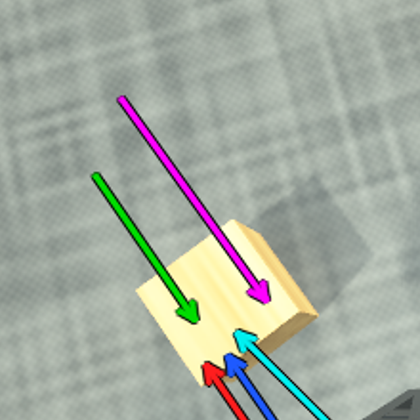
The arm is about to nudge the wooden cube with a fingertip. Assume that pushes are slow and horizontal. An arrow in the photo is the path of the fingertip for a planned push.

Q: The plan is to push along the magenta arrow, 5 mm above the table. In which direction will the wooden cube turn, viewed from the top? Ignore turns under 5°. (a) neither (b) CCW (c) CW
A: c
